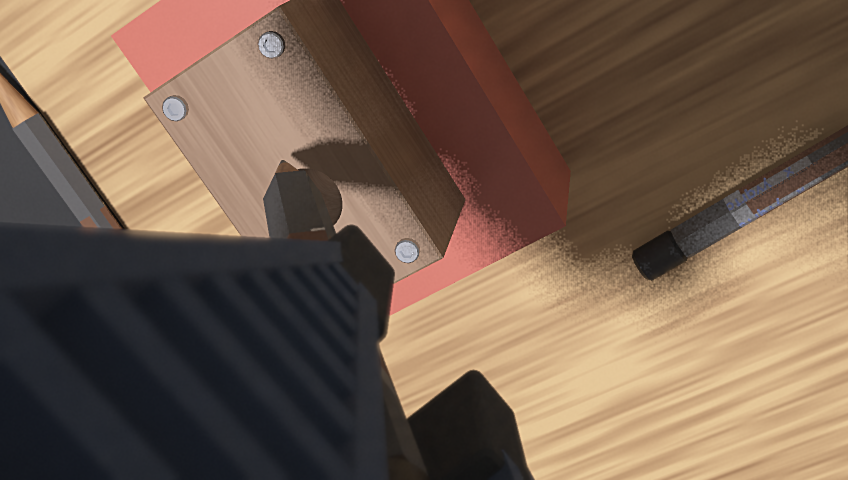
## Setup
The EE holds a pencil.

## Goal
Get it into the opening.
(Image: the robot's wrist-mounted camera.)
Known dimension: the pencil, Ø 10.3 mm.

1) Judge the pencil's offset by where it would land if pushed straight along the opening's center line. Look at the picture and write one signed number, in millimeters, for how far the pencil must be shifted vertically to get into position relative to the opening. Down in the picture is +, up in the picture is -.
+11.2 mm

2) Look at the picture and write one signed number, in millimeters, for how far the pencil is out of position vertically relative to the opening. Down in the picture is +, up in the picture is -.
-11.2 mm

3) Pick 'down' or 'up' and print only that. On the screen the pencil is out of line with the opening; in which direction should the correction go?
down

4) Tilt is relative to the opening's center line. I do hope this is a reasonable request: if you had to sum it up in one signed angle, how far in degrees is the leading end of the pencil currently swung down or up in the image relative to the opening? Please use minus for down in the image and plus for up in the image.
-4°

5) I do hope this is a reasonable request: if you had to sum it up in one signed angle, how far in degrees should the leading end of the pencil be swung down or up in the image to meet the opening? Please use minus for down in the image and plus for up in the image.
+4°

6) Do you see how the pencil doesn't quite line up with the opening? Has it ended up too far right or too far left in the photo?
It's ended up too far left.

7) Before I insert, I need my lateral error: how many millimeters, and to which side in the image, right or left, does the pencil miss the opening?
2.4 mm, left

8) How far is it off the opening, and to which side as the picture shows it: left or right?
2.4 mm to the left

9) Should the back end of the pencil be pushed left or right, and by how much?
Left, 21°

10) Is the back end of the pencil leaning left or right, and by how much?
Right, 21°
